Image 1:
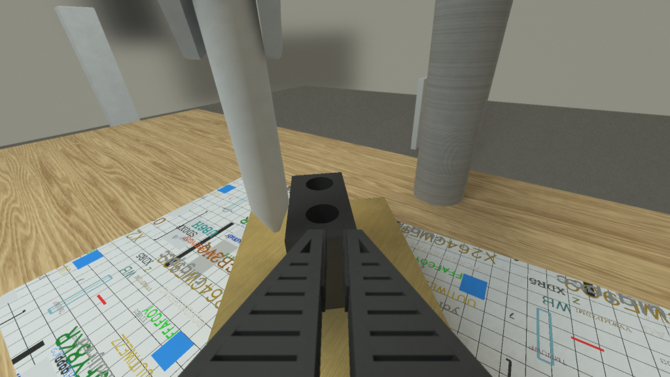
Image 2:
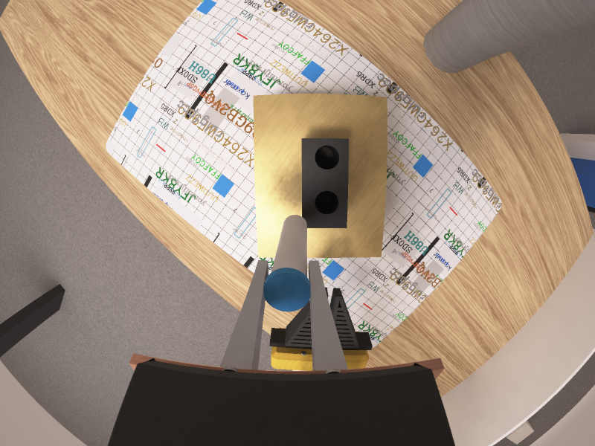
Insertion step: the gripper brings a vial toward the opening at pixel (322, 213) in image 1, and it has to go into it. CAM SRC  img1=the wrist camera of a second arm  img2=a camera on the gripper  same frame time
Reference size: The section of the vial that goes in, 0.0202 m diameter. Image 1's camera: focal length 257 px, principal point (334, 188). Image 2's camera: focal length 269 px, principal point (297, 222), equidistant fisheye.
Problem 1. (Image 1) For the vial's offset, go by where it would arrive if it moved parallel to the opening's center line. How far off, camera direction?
11.8 mm too close to the camera.

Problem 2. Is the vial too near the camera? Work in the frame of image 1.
Yes

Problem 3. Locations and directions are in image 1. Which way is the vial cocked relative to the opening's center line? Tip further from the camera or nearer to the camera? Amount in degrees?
Further, 5°

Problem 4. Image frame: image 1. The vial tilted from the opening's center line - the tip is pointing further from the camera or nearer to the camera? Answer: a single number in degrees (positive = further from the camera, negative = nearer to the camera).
5

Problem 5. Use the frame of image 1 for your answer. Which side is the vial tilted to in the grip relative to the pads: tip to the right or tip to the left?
Right

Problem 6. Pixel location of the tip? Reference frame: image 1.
(275, 229)

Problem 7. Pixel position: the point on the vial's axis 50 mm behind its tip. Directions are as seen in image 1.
(258, 150)

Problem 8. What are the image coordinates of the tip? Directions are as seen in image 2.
(296, 219)

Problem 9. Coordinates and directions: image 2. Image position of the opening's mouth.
(326, 202)

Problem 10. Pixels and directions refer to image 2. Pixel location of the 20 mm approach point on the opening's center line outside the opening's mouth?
(328, 207)

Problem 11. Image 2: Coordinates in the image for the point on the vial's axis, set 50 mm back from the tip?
(293, 241)

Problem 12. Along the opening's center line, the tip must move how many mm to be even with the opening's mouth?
1.8 mm

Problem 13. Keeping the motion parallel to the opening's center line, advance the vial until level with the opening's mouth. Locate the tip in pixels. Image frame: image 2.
(296, 218)

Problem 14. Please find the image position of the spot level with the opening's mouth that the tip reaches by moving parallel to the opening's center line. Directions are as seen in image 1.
(276, 231)

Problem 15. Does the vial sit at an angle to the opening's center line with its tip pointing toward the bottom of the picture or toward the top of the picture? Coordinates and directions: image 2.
Up

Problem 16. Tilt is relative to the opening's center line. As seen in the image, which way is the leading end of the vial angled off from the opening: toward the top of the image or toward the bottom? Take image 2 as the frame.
top
